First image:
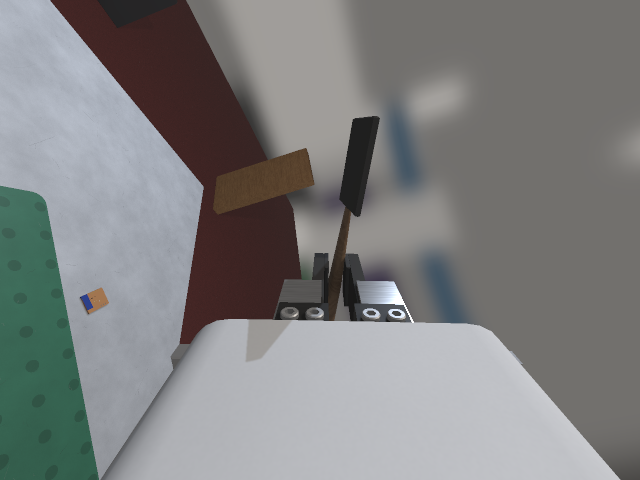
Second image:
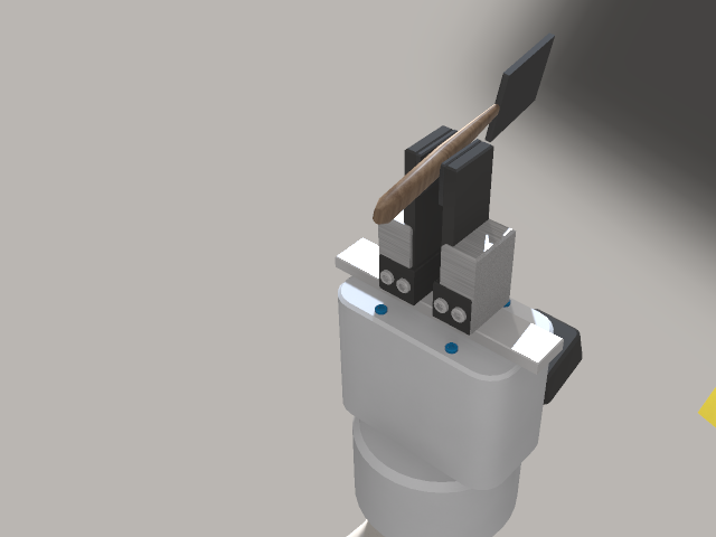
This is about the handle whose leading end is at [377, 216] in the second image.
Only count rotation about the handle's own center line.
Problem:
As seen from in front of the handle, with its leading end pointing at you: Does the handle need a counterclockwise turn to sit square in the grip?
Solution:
Yes
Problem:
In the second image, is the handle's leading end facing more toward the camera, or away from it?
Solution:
Toward
